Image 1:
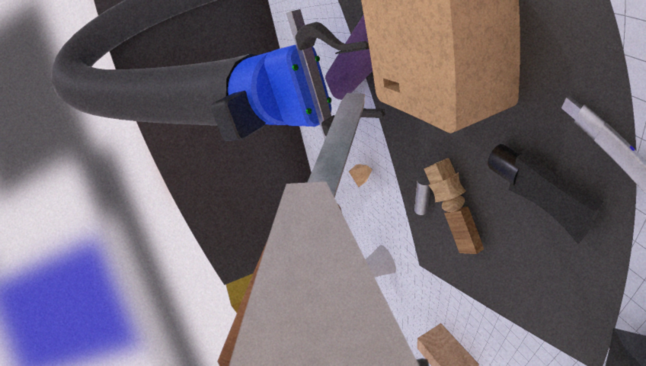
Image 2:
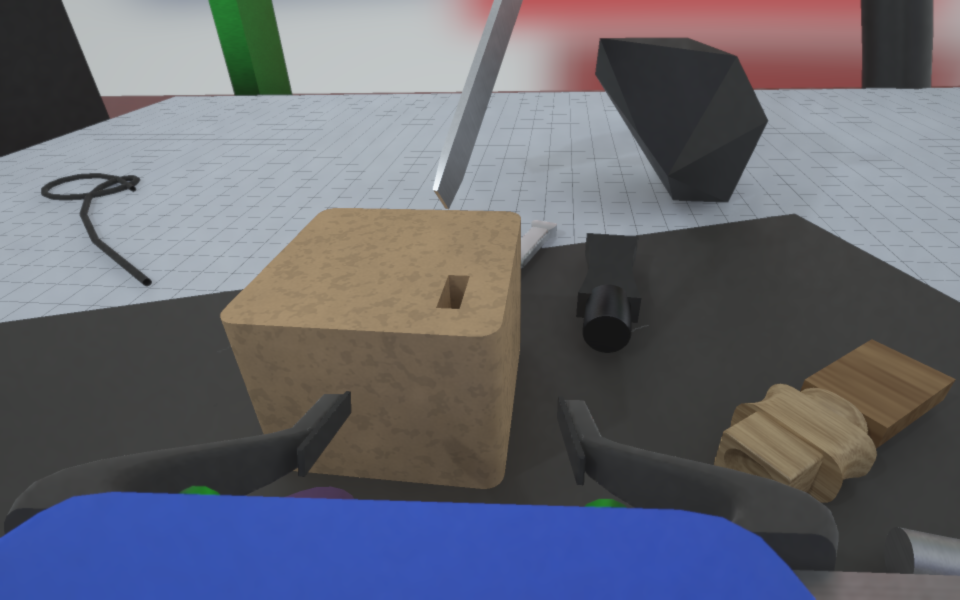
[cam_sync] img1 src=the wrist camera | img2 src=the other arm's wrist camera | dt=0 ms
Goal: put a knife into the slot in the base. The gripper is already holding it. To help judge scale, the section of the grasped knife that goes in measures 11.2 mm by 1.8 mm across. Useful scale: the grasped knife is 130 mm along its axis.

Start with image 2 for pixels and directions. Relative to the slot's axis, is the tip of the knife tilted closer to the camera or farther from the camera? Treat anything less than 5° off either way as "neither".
closer
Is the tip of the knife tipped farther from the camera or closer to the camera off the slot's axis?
closer
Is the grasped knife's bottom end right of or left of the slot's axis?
left
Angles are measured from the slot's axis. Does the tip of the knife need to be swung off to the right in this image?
Yes.
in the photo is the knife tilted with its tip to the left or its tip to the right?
left
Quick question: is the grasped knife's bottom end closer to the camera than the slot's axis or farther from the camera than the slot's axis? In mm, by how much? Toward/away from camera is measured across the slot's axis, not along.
1.3 mm farther
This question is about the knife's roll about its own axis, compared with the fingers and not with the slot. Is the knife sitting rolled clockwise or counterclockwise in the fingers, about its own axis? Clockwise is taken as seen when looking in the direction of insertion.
counterclockwise
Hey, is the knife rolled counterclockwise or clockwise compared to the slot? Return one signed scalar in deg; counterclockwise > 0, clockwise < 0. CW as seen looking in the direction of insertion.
-11
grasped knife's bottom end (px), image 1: (355,94)
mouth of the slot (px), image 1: (391,85)
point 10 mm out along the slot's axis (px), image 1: (375,90)
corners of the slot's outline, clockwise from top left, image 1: (382,77), (399,83), (400,93), (384,87)
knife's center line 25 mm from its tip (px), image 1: (344,125)
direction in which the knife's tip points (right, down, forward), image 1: [0.27, -0.73, 0.62]
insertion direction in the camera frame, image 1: [0.90, -0.37, 0.25]
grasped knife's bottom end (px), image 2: (441,199)
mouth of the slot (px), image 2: (453,291)
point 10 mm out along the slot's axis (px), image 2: (450,252)
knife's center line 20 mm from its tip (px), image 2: (469,118)
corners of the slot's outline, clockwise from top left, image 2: (448,275), (469,275), (459,309), (435,308)
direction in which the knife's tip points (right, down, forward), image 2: [-0.29, 0.94, -0.20]
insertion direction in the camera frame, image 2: [0.04, 0.84, 0.54]
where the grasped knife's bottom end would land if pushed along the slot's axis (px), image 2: (448,288)
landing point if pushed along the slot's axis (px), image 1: (392,83)
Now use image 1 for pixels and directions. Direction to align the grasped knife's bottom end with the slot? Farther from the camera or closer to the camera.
farther
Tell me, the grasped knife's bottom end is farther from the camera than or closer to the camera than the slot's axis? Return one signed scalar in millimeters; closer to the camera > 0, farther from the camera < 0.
1.4
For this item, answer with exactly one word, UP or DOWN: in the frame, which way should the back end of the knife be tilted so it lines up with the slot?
UP
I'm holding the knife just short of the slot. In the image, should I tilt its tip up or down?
Down
